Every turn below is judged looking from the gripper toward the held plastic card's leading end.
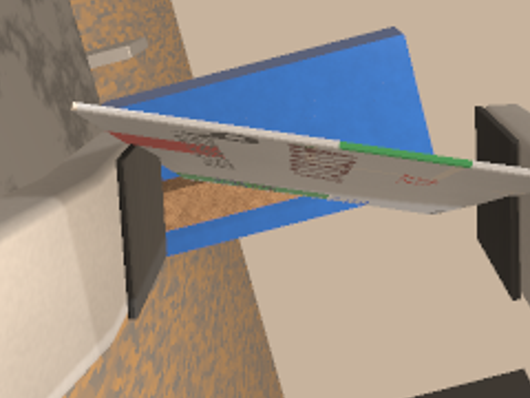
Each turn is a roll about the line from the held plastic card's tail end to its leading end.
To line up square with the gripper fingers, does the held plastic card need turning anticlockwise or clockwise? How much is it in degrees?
11° anticlockwise
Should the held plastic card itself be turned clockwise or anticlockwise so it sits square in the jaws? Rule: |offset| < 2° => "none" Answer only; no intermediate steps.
Anticlockwise
